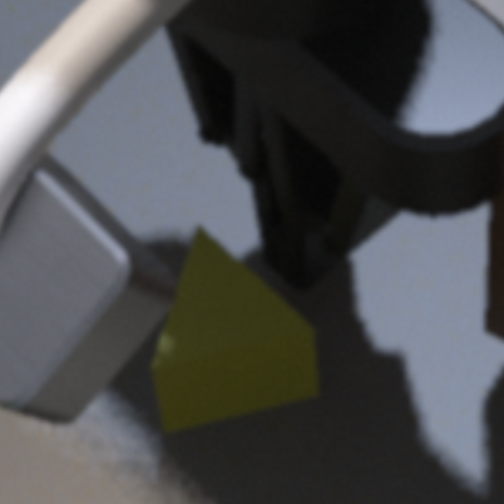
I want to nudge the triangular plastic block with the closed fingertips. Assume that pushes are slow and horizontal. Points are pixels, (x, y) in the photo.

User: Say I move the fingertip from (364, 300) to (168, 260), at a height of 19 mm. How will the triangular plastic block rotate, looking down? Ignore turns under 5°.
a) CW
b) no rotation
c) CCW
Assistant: c
